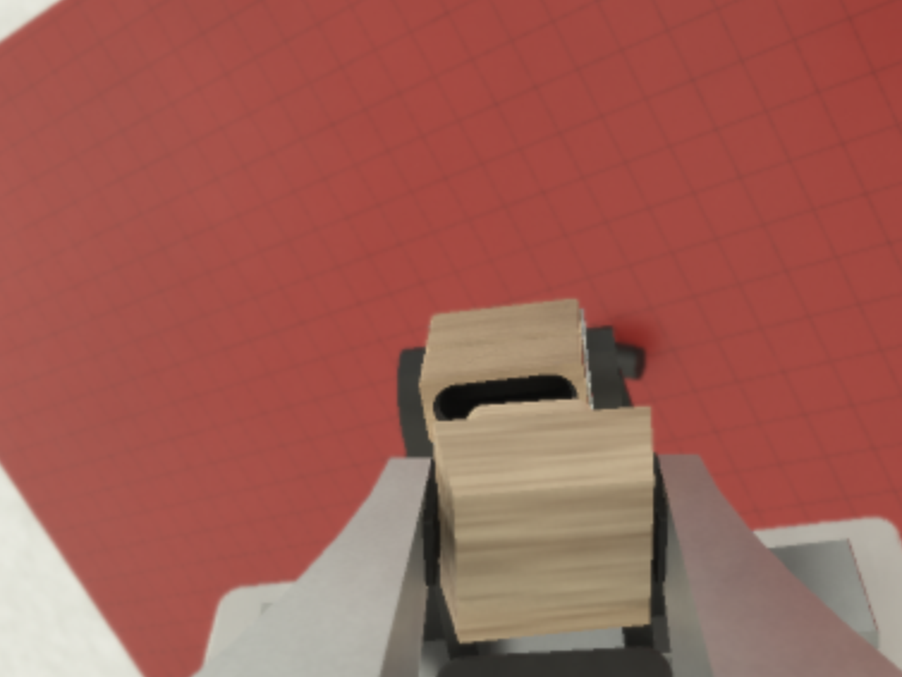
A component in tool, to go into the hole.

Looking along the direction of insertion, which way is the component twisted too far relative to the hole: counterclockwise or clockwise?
clockwise
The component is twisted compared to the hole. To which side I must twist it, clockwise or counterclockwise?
Counterclockwise
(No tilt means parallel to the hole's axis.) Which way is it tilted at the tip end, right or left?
left
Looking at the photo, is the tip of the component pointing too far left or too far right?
It's pointing too far left.
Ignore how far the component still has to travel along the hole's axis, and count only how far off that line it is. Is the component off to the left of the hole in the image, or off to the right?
It's off to the right.
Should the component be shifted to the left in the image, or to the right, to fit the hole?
It should be shifted to the left.
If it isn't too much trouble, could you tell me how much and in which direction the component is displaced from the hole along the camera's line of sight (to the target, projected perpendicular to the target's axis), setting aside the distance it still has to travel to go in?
3.0 mm toward the camera
